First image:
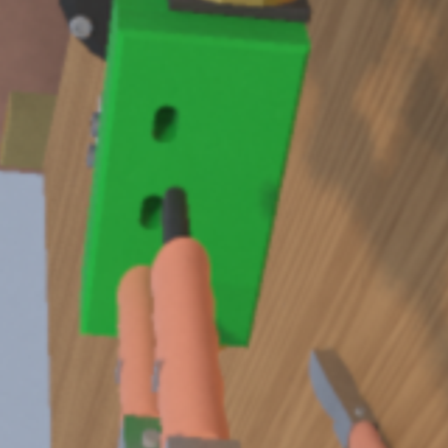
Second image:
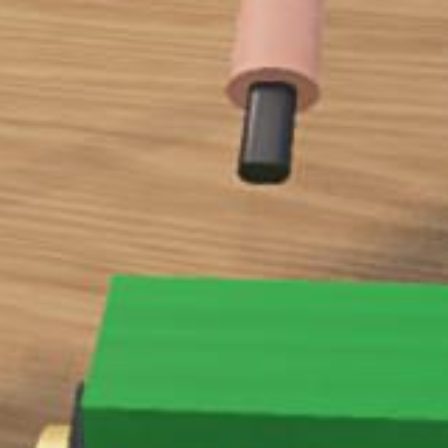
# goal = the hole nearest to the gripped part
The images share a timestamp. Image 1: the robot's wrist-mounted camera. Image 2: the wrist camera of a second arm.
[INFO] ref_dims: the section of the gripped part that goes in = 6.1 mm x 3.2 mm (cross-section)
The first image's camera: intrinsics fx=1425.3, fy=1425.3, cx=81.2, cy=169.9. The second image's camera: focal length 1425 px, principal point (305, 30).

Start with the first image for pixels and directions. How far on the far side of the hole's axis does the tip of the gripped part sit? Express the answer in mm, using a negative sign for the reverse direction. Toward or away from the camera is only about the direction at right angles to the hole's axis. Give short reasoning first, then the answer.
The first image: tip at (173, 203), hole at (165, 124)
The second image: tip at (263, 173), hole at (273, 342)
Let g be the gap along the axis, d the offset away from the first image's camera, and s the offset to the right in the first image
s ≈ 0.3 mm
In the first image it looks 10.7 mm out along the axis: 0.51 g + 0.86 d = 10.7
In the second image it looks 18.2 mm out along the axis: 0.71 g - 0.08 d - 0.7 s = 18.2
Solving: g = 25.6 mm, d = -2.8 mm
Final answer: -2.8
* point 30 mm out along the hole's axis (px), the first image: (174, 239)
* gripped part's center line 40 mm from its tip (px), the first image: (191, 404)
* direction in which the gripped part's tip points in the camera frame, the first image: [0.00, -0.54, 0.84]
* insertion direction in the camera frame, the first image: [0.01, -0.54, 0.84]
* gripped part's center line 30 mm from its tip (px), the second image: (279, 30)
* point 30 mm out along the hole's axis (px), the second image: (291, 153)
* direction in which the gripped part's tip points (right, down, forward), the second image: [-0.05, 0.53, -0.85]
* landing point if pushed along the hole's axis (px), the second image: (244, 338)
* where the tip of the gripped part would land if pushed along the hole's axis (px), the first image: (166, 108)
